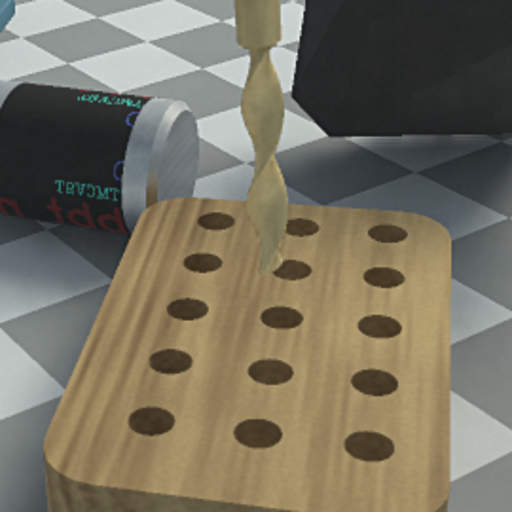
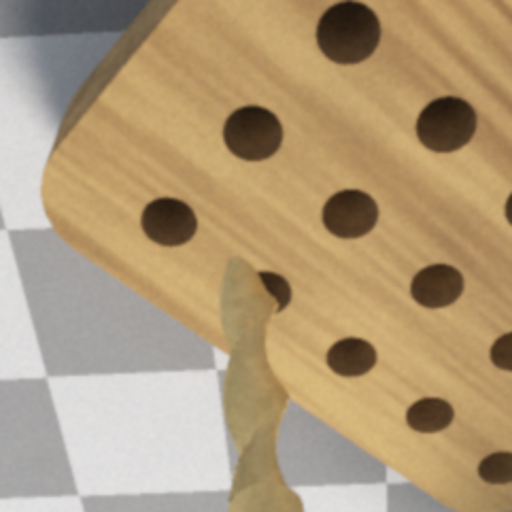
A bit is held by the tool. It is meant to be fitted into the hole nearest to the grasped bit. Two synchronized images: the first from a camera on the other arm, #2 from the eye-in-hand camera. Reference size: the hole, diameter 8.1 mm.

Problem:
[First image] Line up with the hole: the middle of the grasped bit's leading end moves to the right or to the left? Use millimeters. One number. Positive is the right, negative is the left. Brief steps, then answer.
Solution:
Leading end at [270, 266], hole at [257, 433]
Gap along the axis ≈ 31.9 mm
Pushed straight in, it lands at [264, 430]
Its miss has a component of 6.6 px to the right
Scale that way ≈ 6.09 px/mm
Offset = 6.6 / 6.09 = 1.1 mm
Answer: -1.1
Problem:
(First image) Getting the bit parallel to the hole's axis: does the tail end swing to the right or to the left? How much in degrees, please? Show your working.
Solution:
Leading end at [270, 266]
30 mm back along its center line: [261, 80]
If it were straight, that would be at [276, 83]
The difference has a component of 15.7 px to the left
At about 7.15 px/mm, that's 15.7 / 7.15 = 2.2 mm
Its tail end leans asin(2.2 / 30) = 4° that way, so its leading end points to the right
Answer: Right, 4°
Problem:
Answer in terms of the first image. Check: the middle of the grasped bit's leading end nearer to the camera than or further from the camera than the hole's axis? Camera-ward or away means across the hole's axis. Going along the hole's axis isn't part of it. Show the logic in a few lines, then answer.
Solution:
The first image: leading end at [270, 266], hole at [257, 433]
The second image: leading end at [246, 277], hole at [252, 134]
Let g be the gap along the axis, d the offset away from the first image's camera, and s the offset to the right in the first image
s ≈ 1.1 mm
In the first image it looks 25.7 mm out along the axis: 0.79 g + 0.62 d = 25.7
In the second image it looks 0.1 mm across the axis (right is positive): 0.85 d - 0.53 s = 0.1
Solving: g = 31.9 mm, d = 0.8 mm
Answer: Further
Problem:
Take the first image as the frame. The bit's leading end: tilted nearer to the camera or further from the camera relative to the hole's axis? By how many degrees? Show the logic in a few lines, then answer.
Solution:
Leading end at [270, 266]
30 mm back along its center line: [261, 80]
If it were straight, that would be at [276, 83]
The difference has a component of 3.3 px further from the camera
At about 2.71 px/mm, that's 3.3 / 2.71 = 1.2 mm
Its tail end leans asin(1.2 / 30) = 2° that way, so its leading end points nearer to the camera
Answer: Nearer, 2°
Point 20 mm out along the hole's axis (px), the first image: [260, 333]
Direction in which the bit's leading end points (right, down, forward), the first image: [0.13, 0.87, 0.47]
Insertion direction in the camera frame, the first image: [0.07, 0.85, 0.52]
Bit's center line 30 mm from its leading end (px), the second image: [261, 461]
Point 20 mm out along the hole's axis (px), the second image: [248, 211]
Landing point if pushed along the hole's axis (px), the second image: [253, 143]
